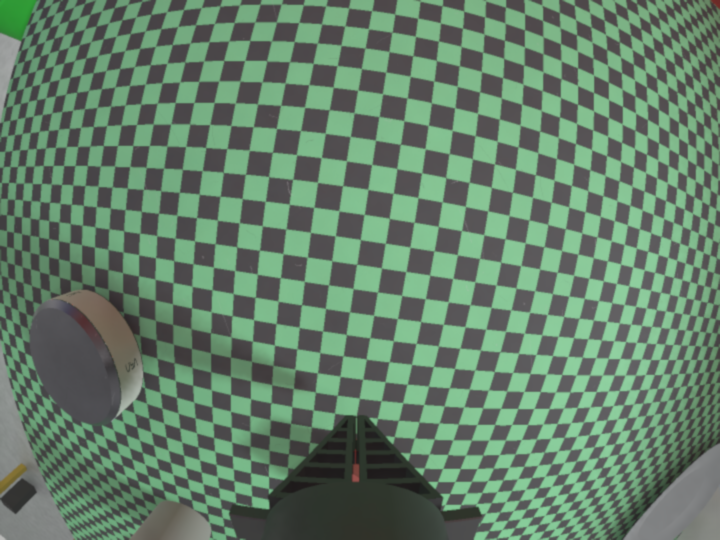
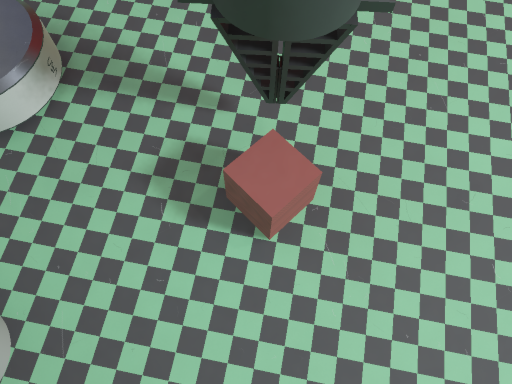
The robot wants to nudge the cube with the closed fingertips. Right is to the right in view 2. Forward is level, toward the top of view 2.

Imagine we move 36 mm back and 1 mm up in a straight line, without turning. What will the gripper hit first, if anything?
The cube
